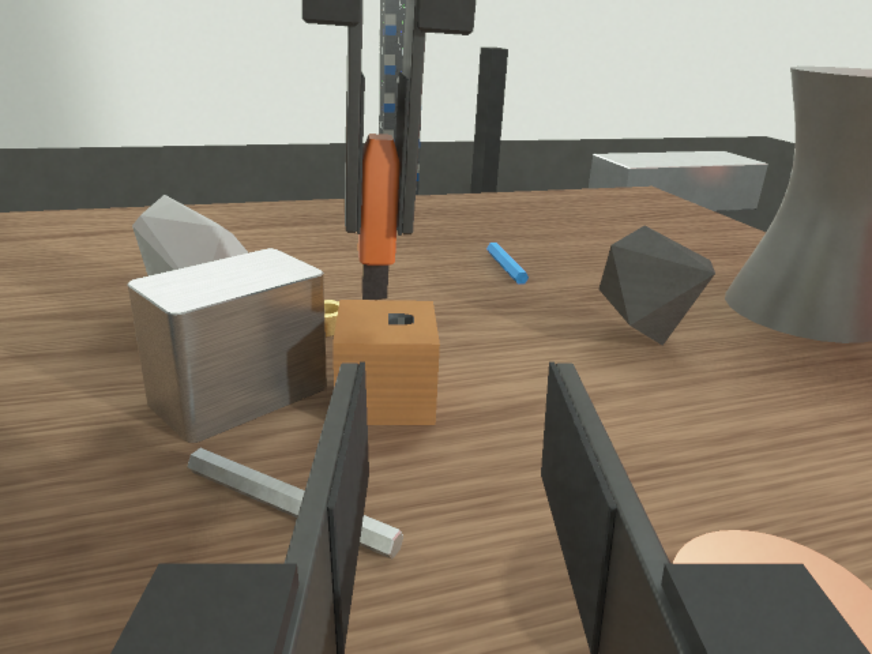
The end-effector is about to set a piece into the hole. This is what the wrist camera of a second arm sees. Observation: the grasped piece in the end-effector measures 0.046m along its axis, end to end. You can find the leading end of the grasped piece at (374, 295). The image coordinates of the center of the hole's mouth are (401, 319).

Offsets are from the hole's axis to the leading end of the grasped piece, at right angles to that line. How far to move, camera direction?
7 mm away from the camera.
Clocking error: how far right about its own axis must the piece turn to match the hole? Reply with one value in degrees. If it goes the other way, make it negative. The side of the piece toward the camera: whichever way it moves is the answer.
-4.0
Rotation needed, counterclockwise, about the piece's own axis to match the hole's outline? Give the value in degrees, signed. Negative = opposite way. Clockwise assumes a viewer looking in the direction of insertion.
-4.0
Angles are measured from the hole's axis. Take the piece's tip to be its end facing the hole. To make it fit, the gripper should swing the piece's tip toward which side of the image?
Right
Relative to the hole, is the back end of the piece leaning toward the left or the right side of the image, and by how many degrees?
Toward the right side, 1.8 degrees
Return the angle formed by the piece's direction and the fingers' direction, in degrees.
0.0°
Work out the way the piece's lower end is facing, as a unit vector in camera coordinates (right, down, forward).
[-0.07, 0.91, 0.42]
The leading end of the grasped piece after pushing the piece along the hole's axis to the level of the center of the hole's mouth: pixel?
(374, 328)
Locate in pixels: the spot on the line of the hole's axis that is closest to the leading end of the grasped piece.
(402, 286)
